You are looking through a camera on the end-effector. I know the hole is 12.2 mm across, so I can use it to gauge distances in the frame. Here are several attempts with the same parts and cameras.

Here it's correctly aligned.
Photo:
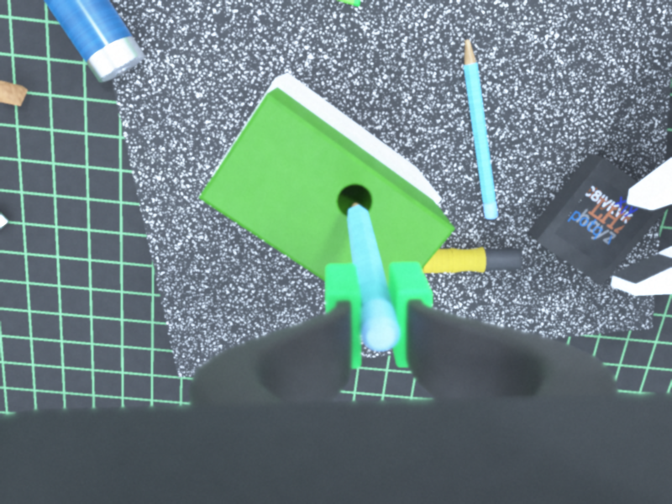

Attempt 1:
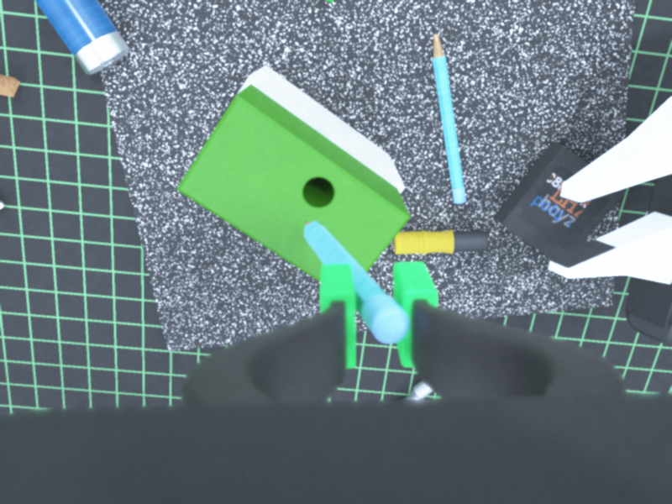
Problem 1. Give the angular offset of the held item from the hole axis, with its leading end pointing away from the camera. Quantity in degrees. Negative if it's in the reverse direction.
+8
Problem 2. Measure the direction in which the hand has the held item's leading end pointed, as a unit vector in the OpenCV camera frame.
[-0.21, -0.24, 0.95]
